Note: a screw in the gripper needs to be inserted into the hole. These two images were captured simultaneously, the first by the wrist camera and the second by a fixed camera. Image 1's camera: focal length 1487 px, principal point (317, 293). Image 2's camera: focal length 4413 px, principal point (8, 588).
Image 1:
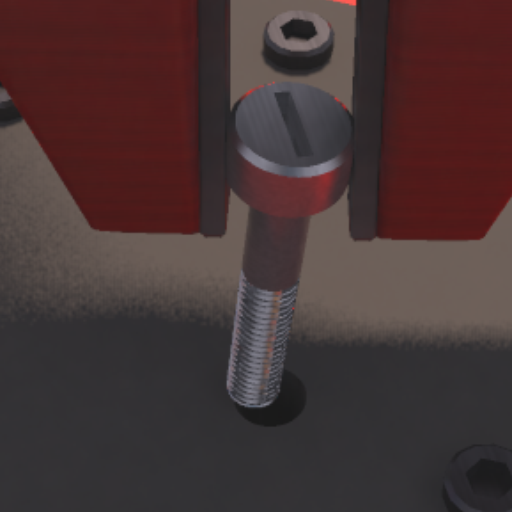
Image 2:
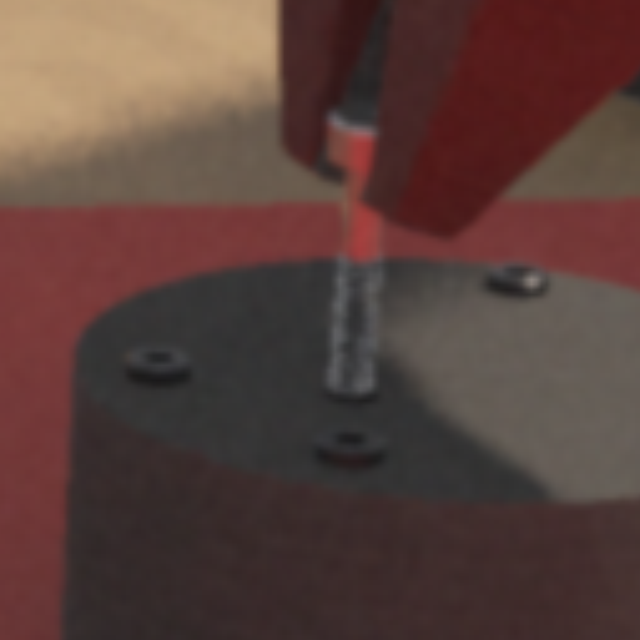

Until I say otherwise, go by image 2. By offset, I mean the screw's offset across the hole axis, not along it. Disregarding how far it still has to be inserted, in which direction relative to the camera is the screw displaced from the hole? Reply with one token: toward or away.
away
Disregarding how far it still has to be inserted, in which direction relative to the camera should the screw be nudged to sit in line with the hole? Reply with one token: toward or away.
toward
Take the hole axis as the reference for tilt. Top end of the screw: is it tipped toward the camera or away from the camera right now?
toward
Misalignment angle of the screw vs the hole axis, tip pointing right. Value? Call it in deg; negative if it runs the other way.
0
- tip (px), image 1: (253, 386)
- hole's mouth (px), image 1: (270, 396)
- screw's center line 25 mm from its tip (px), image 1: (289, 150)
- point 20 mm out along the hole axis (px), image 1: (272, 205)
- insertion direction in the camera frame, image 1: [-0.03, 0.64, 0.76]
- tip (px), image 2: (350, 386)
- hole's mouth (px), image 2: (351, 394)
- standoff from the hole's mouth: 0.3 mm
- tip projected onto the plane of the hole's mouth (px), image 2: (350, 390)
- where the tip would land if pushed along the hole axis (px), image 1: (253, 389)
